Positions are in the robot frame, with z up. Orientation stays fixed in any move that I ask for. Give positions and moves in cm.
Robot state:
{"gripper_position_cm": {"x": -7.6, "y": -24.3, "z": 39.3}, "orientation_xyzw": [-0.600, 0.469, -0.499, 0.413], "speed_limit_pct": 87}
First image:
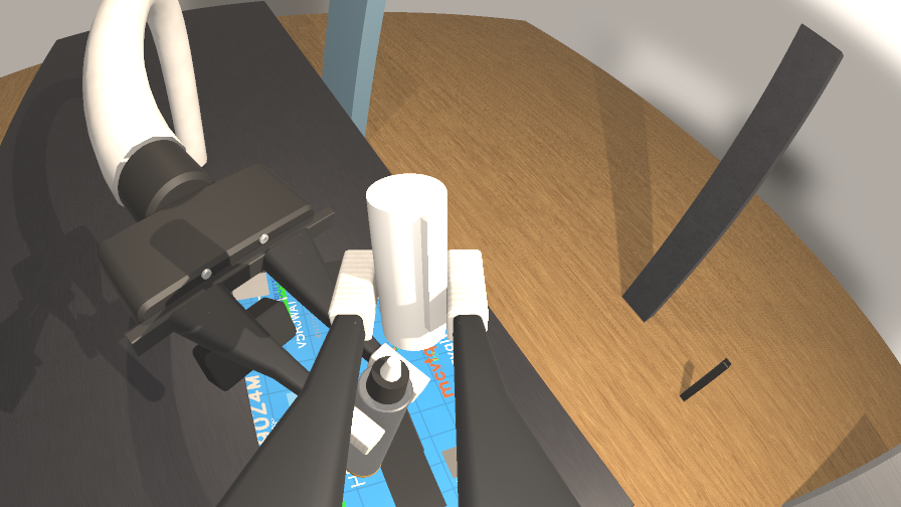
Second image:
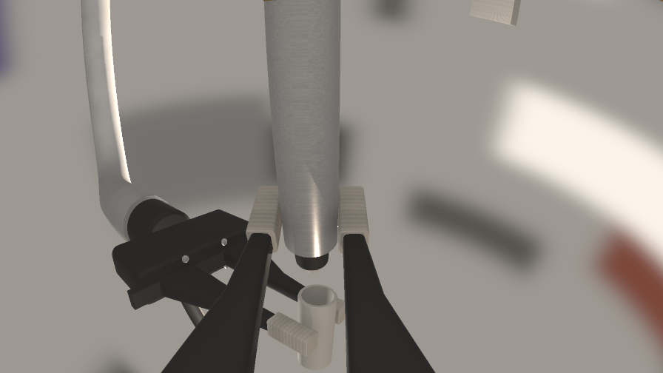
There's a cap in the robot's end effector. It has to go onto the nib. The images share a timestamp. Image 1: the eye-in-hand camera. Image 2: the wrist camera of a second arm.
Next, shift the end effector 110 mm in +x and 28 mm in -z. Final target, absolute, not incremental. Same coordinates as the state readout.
{"x": 3.4, "y": -24.3, "z": 36.5}
